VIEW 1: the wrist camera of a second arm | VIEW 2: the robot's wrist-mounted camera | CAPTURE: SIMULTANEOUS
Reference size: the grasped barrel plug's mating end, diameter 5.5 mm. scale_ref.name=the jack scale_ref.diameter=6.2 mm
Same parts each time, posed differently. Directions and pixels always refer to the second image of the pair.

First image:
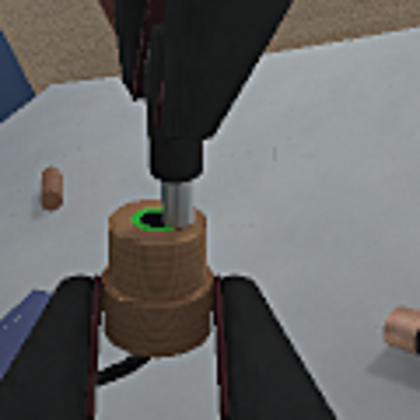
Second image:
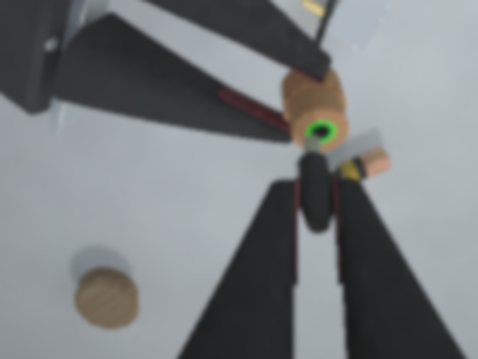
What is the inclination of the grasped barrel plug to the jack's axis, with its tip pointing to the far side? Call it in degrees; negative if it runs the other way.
+5
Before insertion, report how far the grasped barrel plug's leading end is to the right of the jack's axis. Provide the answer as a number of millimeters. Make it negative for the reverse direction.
-4
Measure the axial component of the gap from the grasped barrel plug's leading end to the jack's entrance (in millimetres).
0 mm

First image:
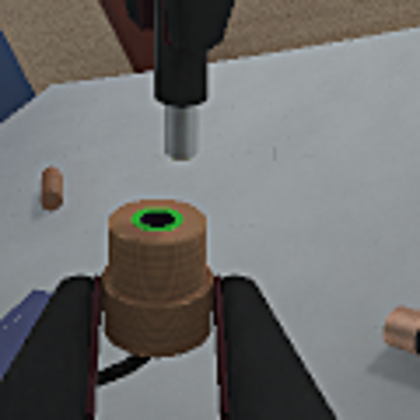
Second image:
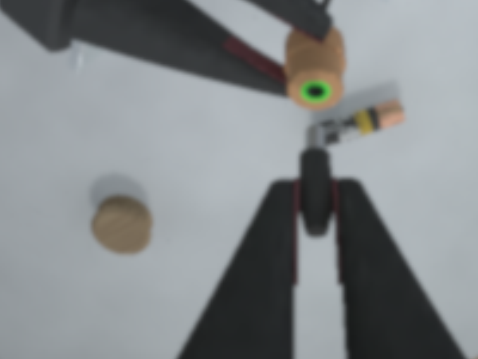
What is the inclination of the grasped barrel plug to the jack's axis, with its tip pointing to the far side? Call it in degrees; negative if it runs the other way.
0
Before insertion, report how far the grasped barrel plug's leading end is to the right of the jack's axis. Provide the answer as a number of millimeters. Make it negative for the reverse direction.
-1
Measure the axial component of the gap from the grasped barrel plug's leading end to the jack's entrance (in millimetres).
12 mm

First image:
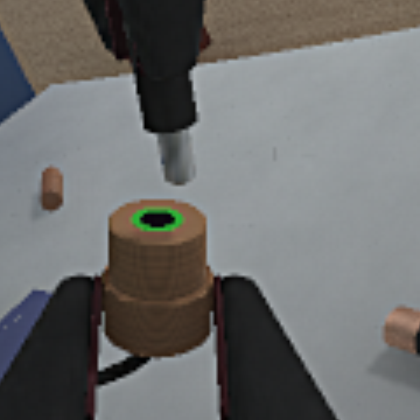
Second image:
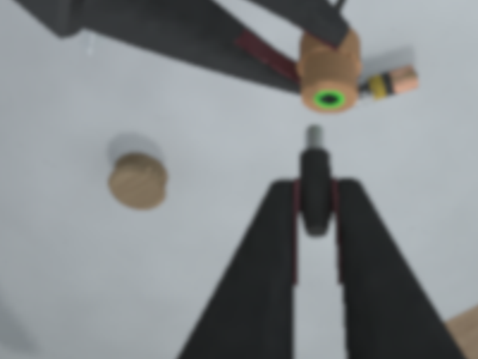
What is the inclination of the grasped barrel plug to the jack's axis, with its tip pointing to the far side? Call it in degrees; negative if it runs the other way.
+10
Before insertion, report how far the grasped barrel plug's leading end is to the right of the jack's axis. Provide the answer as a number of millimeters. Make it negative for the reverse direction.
-4
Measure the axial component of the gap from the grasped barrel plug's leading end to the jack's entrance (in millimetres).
9 mm

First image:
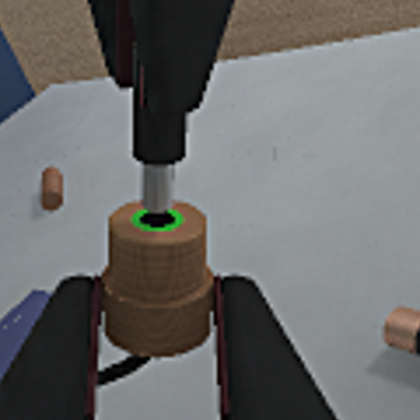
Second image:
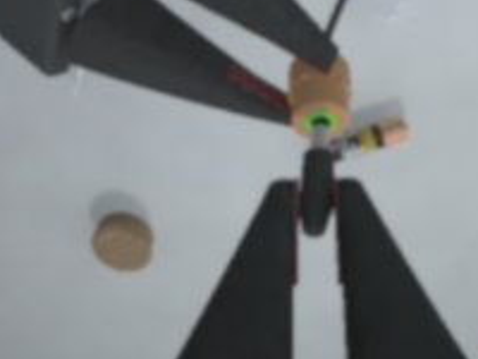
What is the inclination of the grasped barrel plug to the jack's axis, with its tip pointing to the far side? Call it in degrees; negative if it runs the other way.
0
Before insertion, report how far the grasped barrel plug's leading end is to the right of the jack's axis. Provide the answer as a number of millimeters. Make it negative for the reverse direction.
0
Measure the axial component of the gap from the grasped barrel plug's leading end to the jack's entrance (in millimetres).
2 mm

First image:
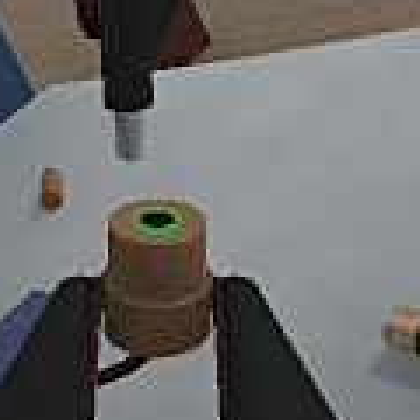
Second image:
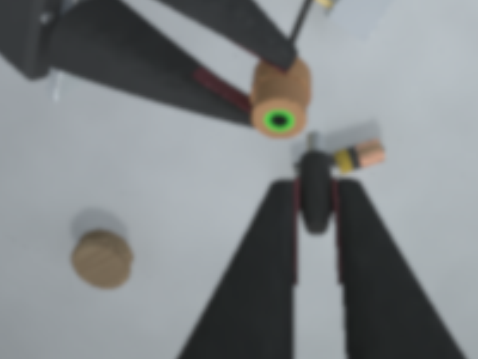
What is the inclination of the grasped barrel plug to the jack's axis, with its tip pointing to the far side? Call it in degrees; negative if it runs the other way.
+2
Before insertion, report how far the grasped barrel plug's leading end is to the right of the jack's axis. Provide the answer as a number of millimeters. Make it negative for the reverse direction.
+11
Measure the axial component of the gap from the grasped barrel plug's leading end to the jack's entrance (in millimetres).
8 mm

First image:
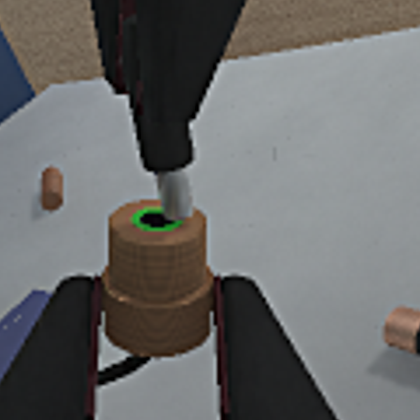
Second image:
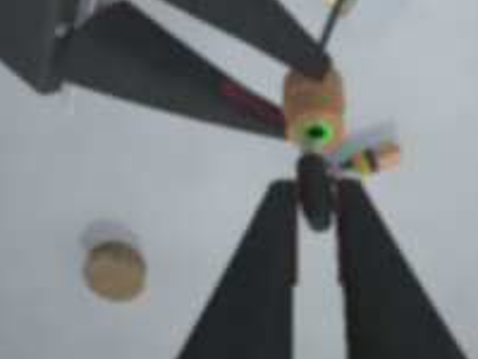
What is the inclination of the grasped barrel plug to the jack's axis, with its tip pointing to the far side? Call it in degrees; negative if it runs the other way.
+10
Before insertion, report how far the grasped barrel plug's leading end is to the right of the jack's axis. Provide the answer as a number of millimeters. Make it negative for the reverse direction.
-3
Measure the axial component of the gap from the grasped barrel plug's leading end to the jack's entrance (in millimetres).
1 mm
